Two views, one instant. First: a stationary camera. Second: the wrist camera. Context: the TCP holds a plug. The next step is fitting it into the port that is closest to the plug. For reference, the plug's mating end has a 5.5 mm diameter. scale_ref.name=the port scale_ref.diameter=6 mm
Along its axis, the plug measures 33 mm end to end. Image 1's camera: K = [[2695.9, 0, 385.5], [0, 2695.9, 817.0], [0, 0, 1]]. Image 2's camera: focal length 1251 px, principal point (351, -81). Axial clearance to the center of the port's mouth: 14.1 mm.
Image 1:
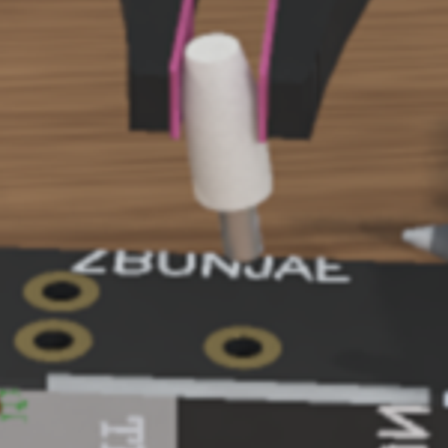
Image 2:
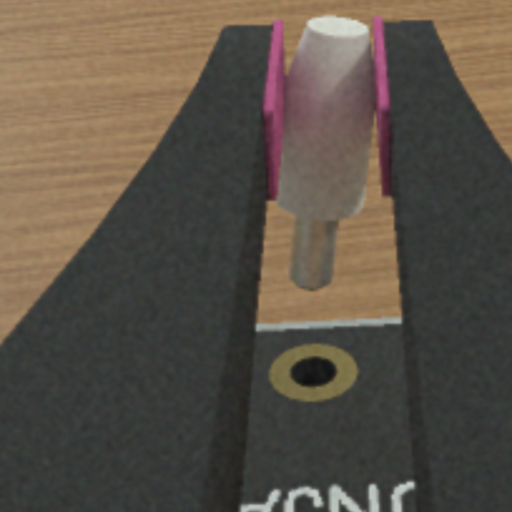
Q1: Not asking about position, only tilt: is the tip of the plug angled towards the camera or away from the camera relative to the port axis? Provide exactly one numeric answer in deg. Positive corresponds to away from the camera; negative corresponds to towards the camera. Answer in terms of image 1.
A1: 4
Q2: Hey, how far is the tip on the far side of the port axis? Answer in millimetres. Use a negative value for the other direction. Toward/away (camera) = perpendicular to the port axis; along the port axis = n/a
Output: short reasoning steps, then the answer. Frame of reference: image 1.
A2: Image 1: tip at (244, 255), port at (242, 347)
Image 2: tip at (309, 282), port at (313, 372)
Let g be the gap along the axis, d the offset away from image 1's camera, and s the offset to the right in image 1
s ≈ 0.0 mm
In image 1 it looks 12.9 mm out along the axis: 0.85 g + 0.53 d = 12.9
In image 2 it looks 10.2 mm out along the axis: 0.8 g - 0.61 d - 0.01 s = 10.2
Solving: g = 14.1 mm, d = 1.8 mm
=> 1.8
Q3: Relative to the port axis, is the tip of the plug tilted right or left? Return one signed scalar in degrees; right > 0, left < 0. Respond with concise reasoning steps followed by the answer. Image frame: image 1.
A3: Tip at (244, 255)
30 mm back along its center line: (215, 66)
If it were straight, that would be at (246, 58)
The difference has a component of 31.0 px left
At about 7.46 px/mm, that's 31.0 / 7.46 = 4.2 mm
Its top leans asin(4.2 / 30) = 8° that way, so its tip points right
=> 8
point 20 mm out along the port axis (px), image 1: (244, 224)
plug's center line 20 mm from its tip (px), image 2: (326, 128)
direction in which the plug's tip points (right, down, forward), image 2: [-0.11, 0.97, 0.23]
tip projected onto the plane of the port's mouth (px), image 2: (313, 380)
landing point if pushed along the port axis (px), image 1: (243, 341)
